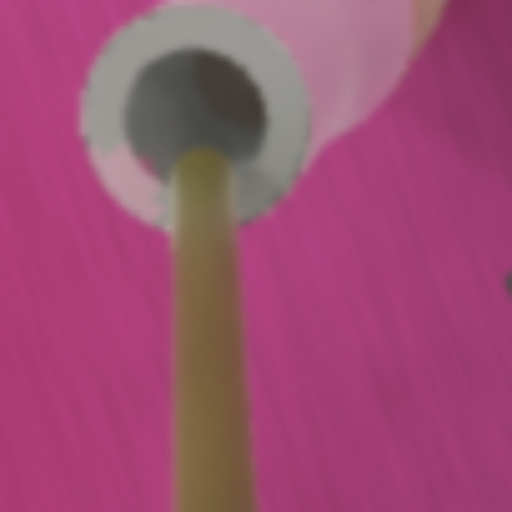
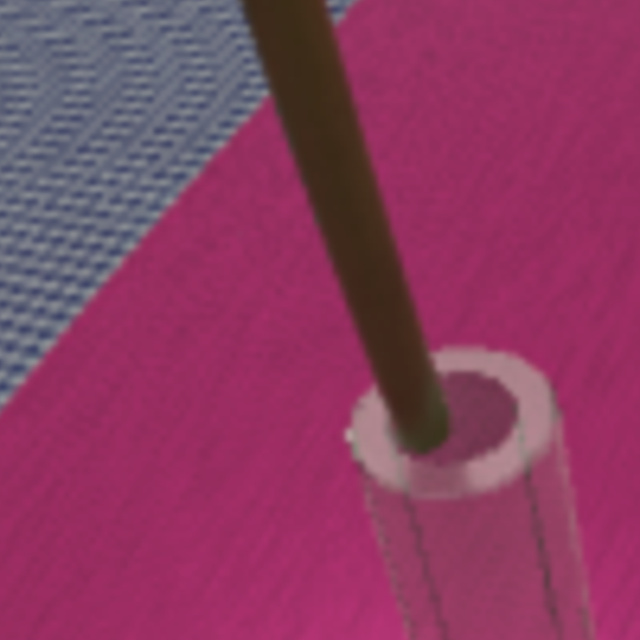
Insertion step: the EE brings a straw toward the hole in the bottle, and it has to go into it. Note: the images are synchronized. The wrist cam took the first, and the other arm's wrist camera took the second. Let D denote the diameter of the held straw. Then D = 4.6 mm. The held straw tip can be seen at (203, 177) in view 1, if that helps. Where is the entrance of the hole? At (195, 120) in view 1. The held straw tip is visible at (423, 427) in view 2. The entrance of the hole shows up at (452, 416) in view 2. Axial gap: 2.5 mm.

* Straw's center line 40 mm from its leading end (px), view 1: (213, 437)
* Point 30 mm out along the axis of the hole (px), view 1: (112, 195)
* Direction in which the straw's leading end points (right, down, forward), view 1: [-0.03, -0.28, 0.96]
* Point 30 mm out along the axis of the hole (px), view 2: (388, 97)
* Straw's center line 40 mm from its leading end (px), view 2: (304, 69)
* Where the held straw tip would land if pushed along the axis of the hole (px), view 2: (429, 449)
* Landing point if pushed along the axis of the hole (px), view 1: (208, 171)
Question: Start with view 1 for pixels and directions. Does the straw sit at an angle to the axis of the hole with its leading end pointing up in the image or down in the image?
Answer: Up
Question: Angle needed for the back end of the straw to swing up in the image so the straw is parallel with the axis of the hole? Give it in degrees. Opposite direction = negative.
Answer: +11
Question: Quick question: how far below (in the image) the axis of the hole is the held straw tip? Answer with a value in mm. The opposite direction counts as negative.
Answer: +3.7
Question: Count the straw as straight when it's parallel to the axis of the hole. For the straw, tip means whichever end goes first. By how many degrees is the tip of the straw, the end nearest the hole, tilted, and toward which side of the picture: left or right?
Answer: 10° to the left
